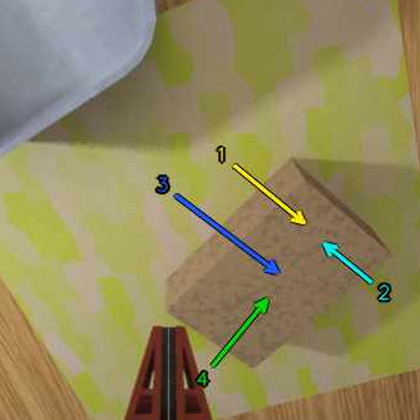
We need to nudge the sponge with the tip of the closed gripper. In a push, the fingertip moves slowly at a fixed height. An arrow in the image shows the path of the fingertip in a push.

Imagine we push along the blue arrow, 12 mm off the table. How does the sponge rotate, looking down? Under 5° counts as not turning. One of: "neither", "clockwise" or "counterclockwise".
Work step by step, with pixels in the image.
The push goes from (176, 195) to (276, 271).
In the image, it goes mostly right.
The center of mass is at (270, 268).
The push's line passes through the center of mass.
Pushing right, through the center of mass, slides it with almost no turn.
Answer: neither
